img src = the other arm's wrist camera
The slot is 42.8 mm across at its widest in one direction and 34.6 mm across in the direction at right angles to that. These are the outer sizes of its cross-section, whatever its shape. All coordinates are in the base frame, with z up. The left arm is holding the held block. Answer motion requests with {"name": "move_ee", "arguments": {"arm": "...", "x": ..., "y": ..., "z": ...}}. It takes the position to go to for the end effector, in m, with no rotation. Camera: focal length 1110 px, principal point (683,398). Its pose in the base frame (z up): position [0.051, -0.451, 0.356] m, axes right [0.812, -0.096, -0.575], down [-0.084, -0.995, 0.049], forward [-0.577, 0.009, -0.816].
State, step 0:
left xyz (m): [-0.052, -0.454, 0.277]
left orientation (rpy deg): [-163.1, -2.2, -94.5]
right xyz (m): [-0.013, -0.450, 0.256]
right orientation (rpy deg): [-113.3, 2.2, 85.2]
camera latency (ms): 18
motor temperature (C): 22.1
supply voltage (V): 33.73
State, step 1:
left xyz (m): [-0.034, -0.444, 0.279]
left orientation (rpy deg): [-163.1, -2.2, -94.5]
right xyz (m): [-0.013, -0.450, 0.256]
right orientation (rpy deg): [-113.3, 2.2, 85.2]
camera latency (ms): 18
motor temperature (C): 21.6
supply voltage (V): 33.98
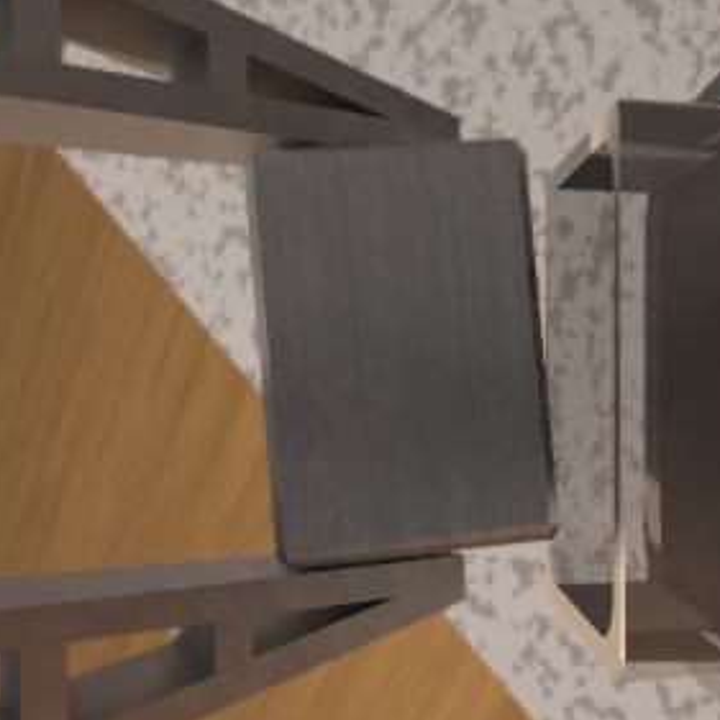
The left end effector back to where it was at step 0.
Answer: {"name": "move_ee", "arguments": {"arm": "left", "x": -0.052, "y": -0.454, "z": 0.277}}
